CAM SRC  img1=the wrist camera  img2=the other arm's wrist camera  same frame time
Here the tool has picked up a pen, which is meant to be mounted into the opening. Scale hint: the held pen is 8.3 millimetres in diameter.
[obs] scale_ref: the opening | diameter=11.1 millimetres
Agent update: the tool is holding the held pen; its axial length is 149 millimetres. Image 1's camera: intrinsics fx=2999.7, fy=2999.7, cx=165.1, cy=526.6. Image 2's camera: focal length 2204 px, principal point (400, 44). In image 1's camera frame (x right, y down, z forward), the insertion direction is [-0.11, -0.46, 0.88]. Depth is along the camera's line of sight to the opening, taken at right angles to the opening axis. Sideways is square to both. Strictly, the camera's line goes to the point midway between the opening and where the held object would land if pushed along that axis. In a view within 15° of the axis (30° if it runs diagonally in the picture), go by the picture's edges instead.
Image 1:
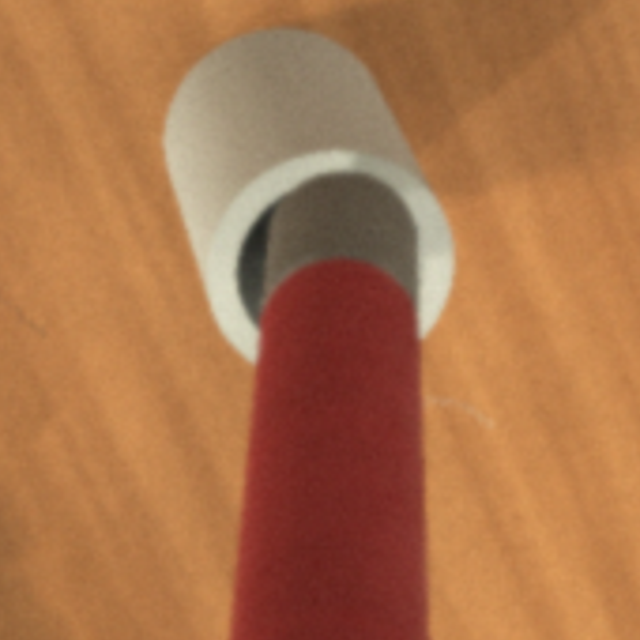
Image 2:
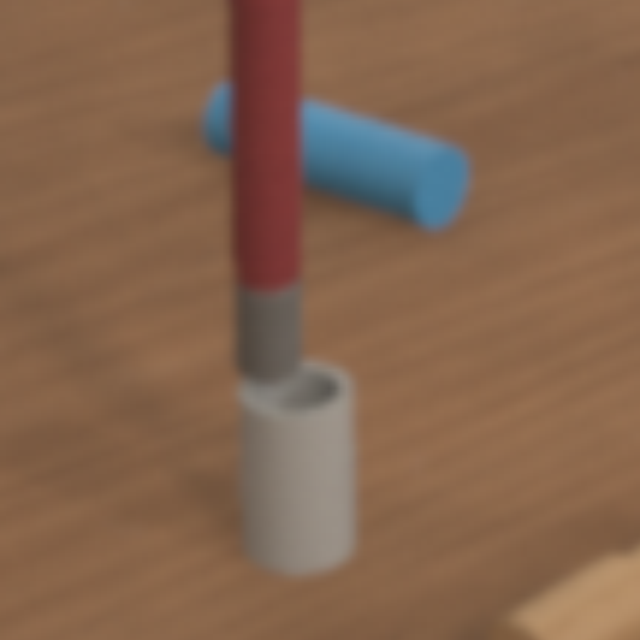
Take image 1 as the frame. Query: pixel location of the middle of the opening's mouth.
(330, 269)
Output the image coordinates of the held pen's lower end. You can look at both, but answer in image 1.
(343, 235)
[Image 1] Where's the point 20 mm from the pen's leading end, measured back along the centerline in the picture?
(338, 371)
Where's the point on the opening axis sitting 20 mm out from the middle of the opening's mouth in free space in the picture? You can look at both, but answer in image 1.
(391, 417)
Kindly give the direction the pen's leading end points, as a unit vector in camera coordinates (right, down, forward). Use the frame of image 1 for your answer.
[0.06, -0.43, 0.90]
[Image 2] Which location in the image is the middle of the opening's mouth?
(296, 389)
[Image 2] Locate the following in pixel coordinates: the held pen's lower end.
(268, 369)
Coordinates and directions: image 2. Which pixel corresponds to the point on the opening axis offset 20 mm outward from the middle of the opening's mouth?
(293, 244)
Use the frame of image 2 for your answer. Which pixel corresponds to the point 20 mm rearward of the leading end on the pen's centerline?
(266, 237)
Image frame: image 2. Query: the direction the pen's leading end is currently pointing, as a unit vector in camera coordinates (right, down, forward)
[-0.02, 0.86, 0.51]
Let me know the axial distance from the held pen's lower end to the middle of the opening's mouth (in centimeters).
0.34
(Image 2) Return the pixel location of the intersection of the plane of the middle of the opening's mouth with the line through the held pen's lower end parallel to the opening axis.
(269, 392)
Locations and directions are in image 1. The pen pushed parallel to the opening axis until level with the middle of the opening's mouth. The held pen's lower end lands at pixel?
(333, 213)
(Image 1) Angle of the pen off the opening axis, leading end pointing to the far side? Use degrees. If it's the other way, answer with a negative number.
5.7
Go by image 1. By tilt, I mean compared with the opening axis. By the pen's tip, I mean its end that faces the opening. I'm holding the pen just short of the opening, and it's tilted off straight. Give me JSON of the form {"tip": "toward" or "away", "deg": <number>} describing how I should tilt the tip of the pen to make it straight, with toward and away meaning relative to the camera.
{"tip": "toward", "deg": 5.7}
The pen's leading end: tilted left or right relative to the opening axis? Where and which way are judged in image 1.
Right
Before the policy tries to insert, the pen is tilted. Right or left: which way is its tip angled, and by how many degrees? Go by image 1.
Right, 8.5 degrees
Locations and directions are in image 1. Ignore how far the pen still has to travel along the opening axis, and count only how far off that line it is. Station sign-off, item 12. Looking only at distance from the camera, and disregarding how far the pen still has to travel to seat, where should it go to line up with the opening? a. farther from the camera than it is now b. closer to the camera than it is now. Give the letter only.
a
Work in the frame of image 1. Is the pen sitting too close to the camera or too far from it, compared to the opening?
Too close
